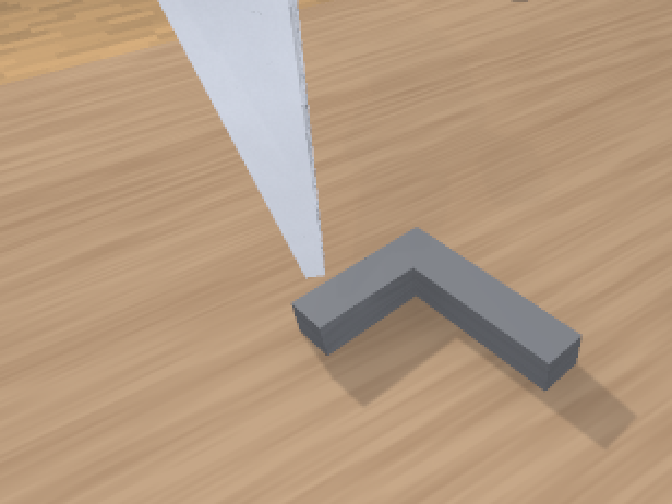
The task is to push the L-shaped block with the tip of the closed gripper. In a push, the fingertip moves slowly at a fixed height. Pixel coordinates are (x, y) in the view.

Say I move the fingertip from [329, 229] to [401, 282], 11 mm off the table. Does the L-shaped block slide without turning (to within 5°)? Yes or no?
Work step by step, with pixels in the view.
In the view, it goes mostly right.
The center of mass is at [435, 301].
The push's line passes through the center of mass.
Pushing right, through the center of mass, slides it with almost no turn.
Answer: Yes
